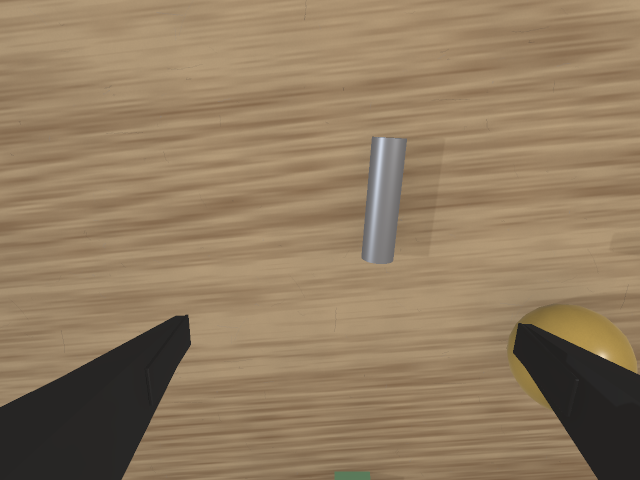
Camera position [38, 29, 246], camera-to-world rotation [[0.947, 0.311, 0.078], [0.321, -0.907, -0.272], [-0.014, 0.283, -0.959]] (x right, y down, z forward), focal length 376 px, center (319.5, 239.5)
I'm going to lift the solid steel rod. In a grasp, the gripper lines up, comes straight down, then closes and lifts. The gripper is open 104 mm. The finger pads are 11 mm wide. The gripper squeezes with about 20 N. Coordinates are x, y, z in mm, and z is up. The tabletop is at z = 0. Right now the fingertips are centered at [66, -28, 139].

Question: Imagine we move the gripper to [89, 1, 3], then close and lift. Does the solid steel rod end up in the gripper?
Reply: Yes
